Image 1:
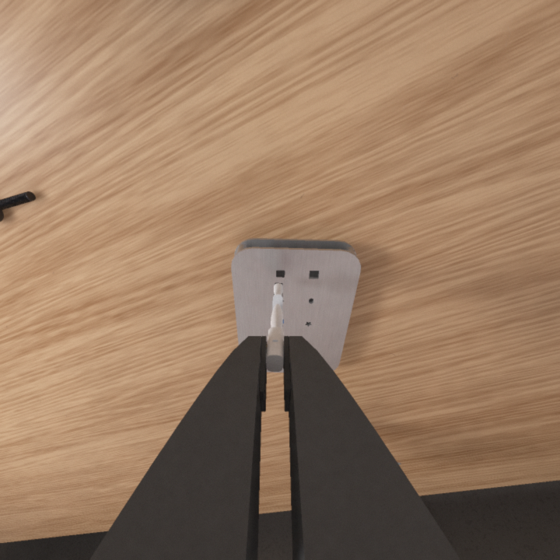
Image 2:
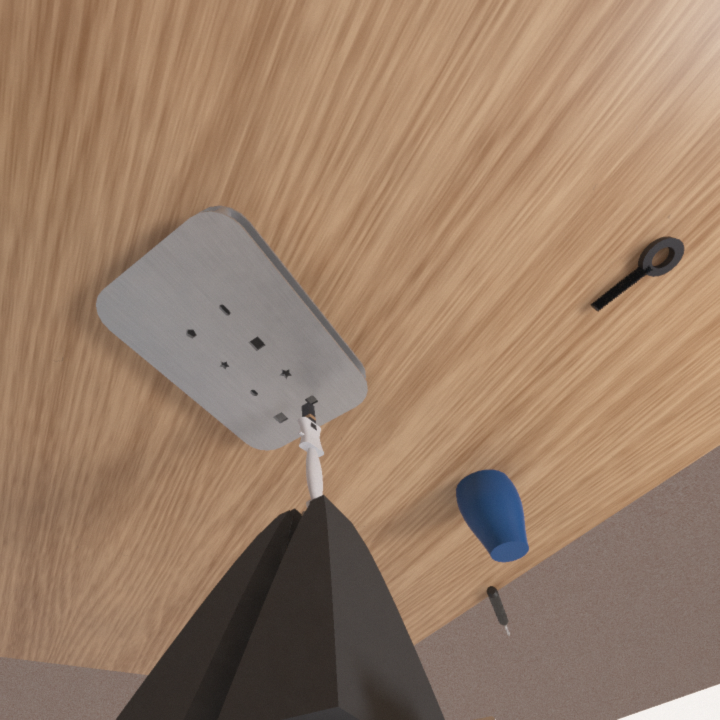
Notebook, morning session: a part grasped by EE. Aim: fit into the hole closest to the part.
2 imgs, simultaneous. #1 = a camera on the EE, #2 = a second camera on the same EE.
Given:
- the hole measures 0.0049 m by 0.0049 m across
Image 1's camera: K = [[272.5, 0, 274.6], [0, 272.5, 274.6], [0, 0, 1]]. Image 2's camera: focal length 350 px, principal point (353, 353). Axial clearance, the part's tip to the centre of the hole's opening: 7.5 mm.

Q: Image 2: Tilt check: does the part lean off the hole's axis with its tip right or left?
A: left
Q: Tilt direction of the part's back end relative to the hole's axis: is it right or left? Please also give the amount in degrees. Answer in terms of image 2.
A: 8° right
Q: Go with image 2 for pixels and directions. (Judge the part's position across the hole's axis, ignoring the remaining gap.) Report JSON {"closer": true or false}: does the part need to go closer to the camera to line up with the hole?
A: {"closer": false}
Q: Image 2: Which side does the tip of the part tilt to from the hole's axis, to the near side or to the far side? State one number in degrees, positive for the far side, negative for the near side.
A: -9
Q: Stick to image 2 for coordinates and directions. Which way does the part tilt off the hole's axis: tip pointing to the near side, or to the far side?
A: near side
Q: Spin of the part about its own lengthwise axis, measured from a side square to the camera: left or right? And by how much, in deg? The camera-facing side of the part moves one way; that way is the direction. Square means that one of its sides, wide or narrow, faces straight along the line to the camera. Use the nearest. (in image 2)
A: Unclear from this view: somewhere between 41° left and 8° left. I'd look again from closer, or from another side.
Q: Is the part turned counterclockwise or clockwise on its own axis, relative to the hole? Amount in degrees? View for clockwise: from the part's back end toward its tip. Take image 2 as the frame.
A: Unclear from this view: probably between 18° clockwise and 15° counterclockwise. I'd look again from closer, or from another side.
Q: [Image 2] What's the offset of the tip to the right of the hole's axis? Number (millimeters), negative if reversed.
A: -1.5
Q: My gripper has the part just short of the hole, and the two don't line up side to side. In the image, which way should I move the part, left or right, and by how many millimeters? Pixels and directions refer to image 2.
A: Right, 1.5 mm
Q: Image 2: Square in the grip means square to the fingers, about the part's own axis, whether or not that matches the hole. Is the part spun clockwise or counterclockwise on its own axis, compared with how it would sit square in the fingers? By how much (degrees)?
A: Unclear from this view: somewhere between 13° clockwise and 20° counterclockwise. I'd look again from closer, or from another side.
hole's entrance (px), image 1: (280, 273)
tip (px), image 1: (278, 286)
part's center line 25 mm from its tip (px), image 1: (277, 309)
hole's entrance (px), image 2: (311, 400)
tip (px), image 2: (307, 406)
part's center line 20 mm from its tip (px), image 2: (311, 443)
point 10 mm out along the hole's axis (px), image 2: (310, 414)
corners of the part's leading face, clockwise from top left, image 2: (300, 405), (308, 401), (314, 406), (307, 410)
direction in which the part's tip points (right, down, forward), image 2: [-0.17, -0.66, 0.73]
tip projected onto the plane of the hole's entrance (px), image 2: (308, 395)
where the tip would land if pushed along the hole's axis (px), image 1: (279, 278)
